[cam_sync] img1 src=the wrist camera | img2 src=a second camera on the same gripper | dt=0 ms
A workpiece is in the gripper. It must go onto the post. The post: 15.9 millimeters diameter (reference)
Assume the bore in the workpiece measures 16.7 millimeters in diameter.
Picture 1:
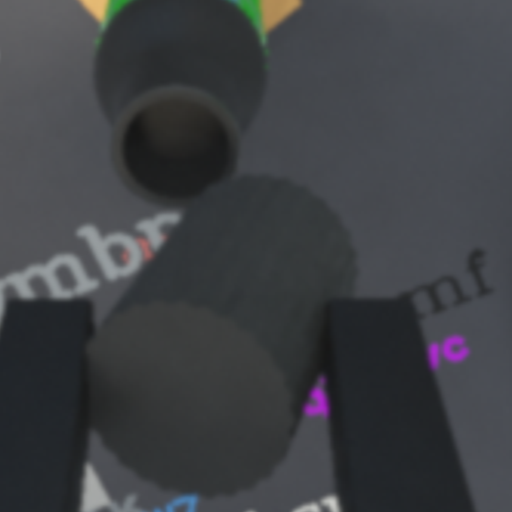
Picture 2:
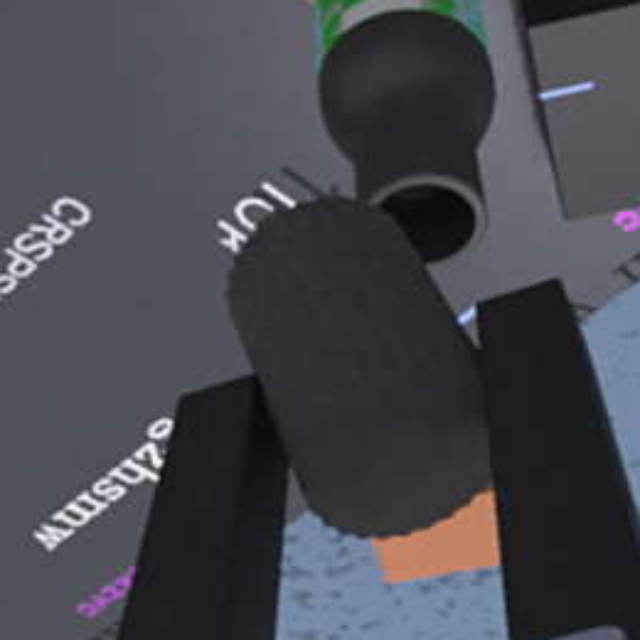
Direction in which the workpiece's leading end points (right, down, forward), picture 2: [-0.33, -0.48, 0.81]
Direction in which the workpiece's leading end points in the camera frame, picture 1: [0.30, -0.34, 0.89]
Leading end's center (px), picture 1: (265, 260)
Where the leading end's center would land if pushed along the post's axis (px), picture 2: (316, 204)
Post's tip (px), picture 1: (175, 149)
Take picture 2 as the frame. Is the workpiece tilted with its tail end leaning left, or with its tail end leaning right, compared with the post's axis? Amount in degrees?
Right, 16°
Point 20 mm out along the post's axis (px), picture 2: (437, 346)
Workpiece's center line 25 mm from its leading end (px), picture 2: (394, 423)
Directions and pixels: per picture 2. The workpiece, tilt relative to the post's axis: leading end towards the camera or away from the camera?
Away
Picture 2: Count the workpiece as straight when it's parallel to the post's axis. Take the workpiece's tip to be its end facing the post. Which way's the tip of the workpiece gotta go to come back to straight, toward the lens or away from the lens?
Toward
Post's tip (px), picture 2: (423, 225)
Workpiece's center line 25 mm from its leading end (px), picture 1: (199, 376)
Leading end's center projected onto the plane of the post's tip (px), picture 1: (262, 212)
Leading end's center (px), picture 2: (319, 276)
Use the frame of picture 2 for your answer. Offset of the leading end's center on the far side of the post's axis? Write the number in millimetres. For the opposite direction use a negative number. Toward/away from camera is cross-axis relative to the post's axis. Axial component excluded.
-4.7
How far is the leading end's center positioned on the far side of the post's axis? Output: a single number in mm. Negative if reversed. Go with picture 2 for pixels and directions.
-4.7
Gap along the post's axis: 12.5 mm
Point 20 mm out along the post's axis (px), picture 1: (171, 222)
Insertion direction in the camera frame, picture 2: [-0.06, -0.61, 0.79]
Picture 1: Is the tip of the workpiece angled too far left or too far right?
Too far right
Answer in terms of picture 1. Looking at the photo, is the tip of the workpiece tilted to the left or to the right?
To the right.
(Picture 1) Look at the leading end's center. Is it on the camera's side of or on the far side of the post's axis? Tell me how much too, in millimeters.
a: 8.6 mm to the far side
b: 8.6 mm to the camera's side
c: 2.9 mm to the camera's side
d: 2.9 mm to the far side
a
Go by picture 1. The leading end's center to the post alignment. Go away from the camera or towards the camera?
Towards
